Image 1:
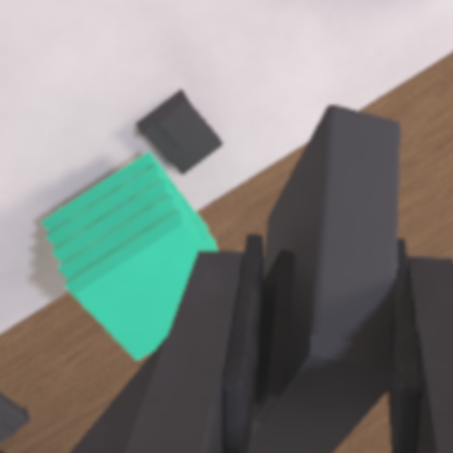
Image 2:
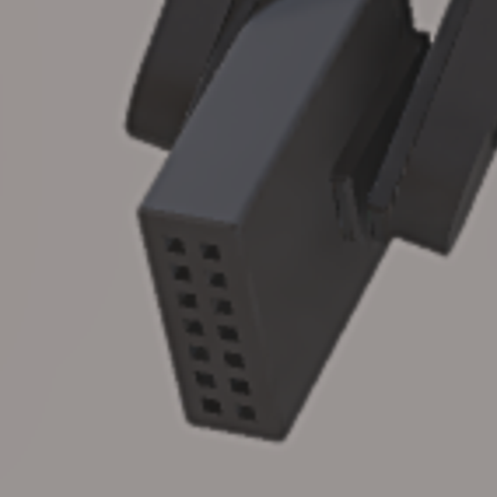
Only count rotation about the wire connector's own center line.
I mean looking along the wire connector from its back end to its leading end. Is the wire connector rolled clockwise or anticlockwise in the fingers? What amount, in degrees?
18° clockwise
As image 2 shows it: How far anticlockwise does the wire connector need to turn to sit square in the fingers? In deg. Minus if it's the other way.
-18
